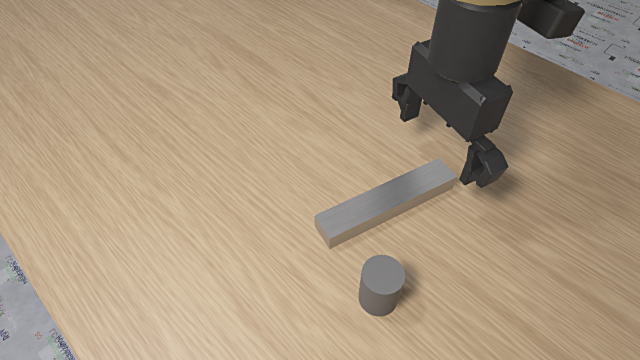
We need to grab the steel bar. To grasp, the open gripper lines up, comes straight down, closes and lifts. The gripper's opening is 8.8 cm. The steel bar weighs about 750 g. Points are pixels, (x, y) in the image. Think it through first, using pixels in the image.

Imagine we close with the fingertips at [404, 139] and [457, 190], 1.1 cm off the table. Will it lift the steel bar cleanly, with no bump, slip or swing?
Way in: clear.
The fingers overlap it by 1.0 cm from their tips.
Width at the pads: 3.1 cm
Once gripped, the pads press on it head-on.
Weight: about 750 g
Center of mass: [387, 201], 7.2 cm horizontally from the middle of where it's gripped
That's more twist than the pads can resist.
Answer: No.
